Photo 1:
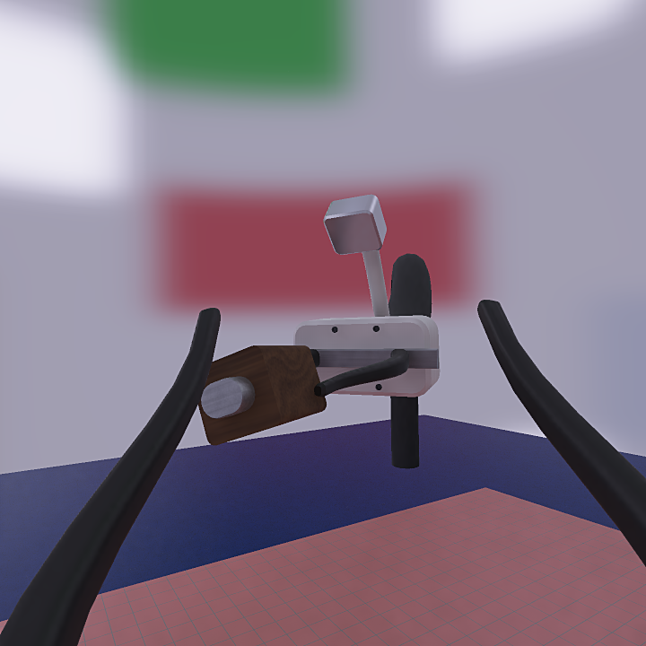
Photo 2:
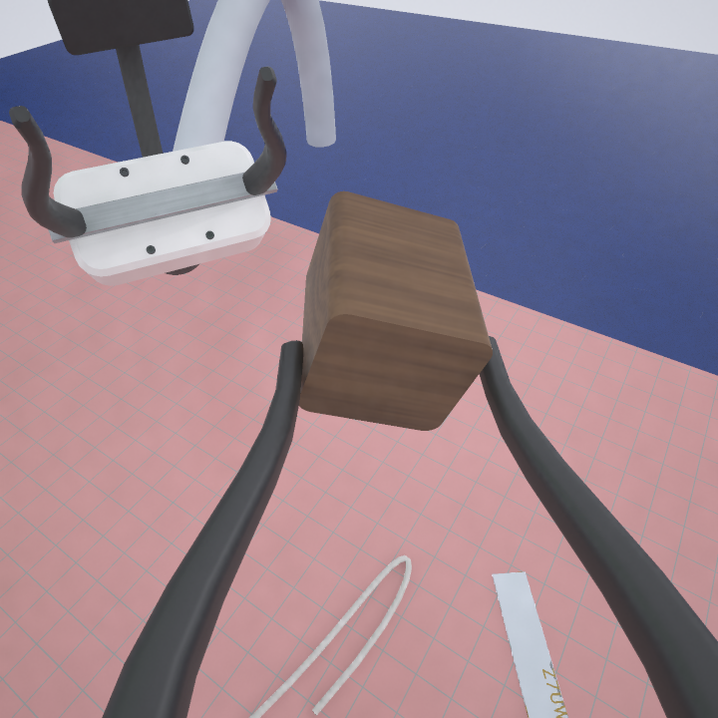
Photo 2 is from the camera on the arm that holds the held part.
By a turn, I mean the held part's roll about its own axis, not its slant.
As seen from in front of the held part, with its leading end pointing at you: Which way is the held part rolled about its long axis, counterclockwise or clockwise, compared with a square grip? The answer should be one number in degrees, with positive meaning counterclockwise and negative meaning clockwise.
18.7
